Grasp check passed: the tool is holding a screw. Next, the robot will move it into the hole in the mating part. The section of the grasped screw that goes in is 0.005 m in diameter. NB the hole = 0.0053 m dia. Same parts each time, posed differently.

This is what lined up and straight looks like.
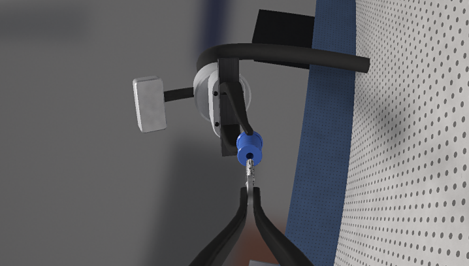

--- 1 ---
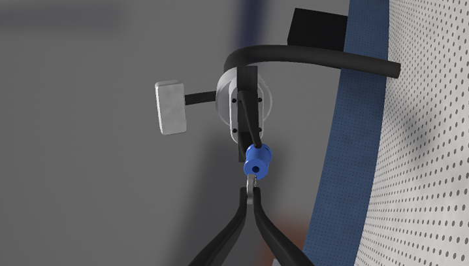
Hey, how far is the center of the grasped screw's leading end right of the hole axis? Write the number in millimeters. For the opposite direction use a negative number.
-1
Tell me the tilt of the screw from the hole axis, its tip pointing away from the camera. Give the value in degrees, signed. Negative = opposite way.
21
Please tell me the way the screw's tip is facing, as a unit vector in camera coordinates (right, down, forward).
[0.04, 0.04, 1.00]

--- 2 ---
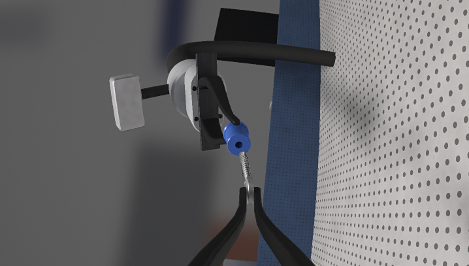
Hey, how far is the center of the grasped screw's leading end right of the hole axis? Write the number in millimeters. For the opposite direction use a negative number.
1
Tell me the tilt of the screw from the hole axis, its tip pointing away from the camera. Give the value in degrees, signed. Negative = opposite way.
-10
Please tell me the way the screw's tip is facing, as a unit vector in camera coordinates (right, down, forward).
[-0.14, -0.47, 0.87]

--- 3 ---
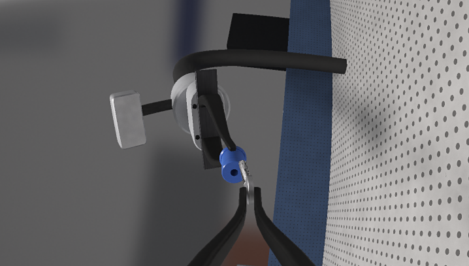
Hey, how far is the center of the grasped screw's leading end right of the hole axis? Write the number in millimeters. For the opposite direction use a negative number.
6
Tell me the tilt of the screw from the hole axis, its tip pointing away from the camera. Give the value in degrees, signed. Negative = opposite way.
0
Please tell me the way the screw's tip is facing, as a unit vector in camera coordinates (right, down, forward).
[-0.16, -0.28, 0.95]

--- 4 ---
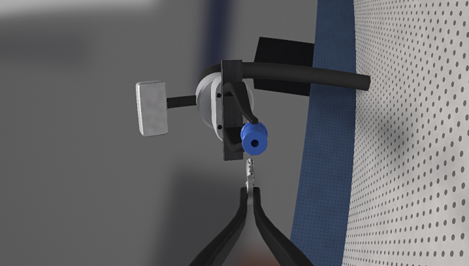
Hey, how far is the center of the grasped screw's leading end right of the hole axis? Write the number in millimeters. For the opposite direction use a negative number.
-4
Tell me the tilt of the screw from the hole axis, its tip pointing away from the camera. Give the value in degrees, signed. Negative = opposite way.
-7
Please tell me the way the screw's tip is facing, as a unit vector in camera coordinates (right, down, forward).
[-0.02, -0.32, 0.95]

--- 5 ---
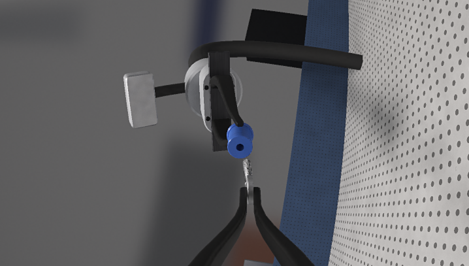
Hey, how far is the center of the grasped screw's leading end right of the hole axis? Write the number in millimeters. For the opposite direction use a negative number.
4
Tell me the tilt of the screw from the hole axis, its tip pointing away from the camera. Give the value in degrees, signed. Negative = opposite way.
0
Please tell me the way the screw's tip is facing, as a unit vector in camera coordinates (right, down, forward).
[-0.08, -0.30, 0.95]

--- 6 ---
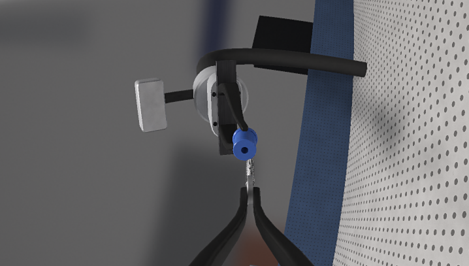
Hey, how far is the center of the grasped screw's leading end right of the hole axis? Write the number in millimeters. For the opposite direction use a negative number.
4
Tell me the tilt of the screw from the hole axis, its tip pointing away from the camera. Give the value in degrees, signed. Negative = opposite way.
-1
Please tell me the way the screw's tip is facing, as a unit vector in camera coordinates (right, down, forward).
[-0.02, -0.30, 0.95]

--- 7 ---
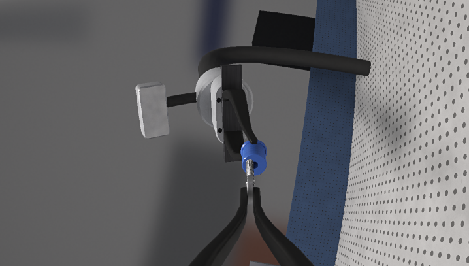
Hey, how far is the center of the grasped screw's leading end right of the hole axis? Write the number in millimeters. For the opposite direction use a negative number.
-3
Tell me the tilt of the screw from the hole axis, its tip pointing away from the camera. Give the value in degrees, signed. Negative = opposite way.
0
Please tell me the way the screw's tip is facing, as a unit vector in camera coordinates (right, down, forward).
[-0.02, -0.29, 0.96]
